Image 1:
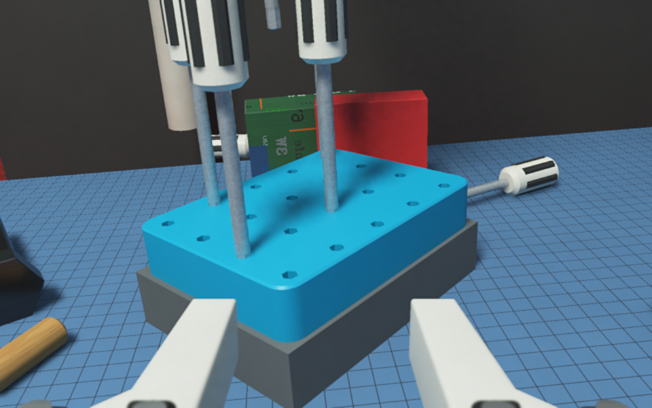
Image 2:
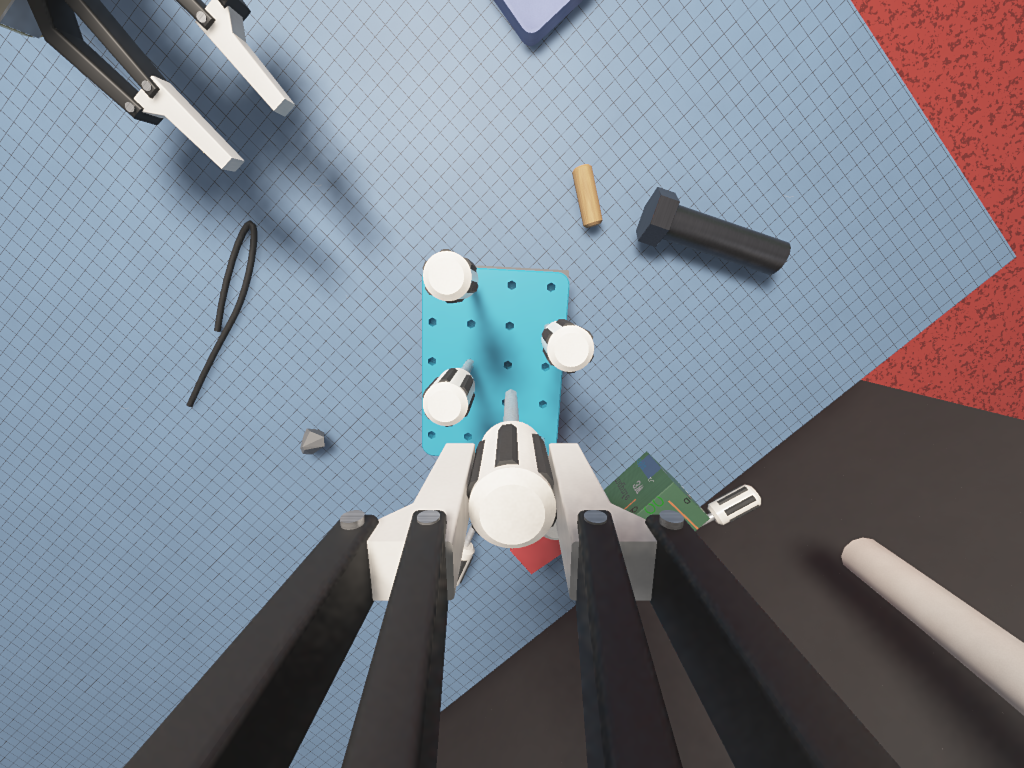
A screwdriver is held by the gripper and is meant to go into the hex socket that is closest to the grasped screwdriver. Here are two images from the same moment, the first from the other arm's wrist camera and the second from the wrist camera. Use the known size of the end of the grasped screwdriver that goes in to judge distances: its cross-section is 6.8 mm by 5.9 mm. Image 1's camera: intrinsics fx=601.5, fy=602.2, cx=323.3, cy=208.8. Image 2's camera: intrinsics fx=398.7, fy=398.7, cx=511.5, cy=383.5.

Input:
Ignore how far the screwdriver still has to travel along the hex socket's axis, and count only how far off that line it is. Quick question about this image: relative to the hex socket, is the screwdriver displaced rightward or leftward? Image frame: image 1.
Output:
It's displaced leftward.

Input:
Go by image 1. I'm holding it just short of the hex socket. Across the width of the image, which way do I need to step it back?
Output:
To the right.

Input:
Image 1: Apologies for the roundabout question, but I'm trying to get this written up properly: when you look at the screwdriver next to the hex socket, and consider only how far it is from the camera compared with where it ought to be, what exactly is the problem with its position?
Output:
It's too far from the camera
